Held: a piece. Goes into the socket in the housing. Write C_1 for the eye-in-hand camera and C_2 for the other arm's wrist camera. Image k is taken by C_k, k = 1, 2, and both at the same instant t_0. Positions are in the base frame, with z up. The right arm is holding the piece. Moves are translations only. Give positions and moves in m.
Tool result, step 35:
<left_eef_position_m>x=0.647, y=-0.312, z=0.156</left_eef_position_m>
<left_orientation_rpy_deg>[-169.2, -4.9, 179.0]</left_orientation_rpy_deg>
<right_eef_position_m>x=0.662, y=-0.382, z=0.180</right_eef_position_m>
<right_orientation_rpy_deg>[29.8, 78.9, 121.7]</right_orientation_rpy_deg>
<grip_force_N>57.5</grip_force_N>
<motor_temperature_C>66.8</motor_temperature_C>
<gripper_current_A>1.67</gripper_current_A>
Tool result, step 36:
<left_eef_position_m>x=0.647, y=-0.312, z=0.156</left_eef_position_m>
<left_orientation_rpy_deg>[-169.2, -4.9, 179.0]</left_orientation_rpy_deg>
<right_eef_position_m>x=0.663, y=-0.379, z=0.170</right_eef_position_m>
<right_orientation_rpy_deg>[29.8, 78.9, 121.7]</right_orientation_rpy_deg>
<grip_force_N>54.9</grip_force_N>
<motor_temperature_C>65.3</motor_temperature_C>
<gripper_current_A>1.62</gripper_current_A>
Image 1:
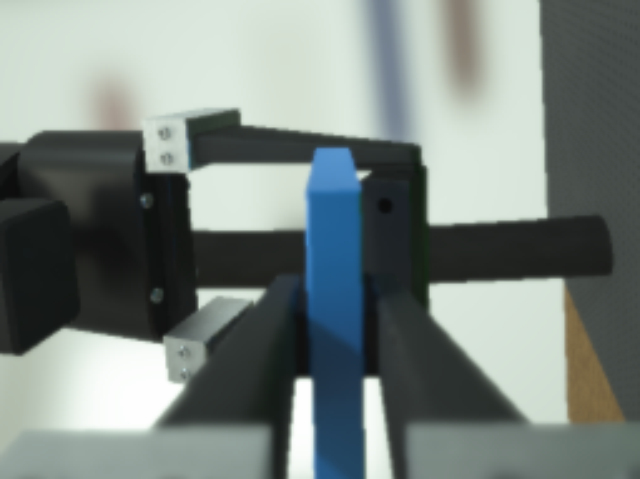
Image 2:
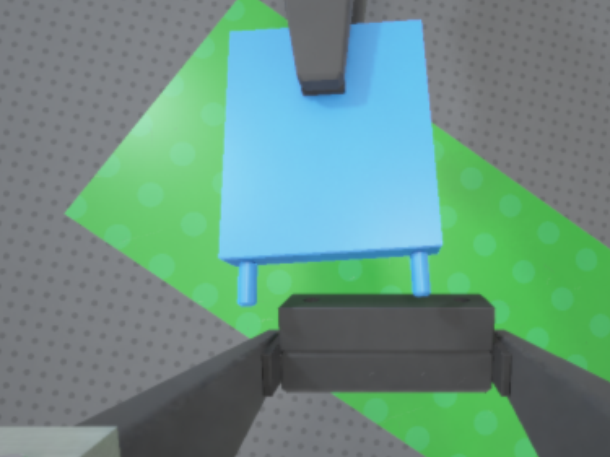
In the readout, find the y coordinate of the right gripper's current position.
-0.379 m

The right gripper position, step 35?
x=0.662, y=-0.382, z=0.180
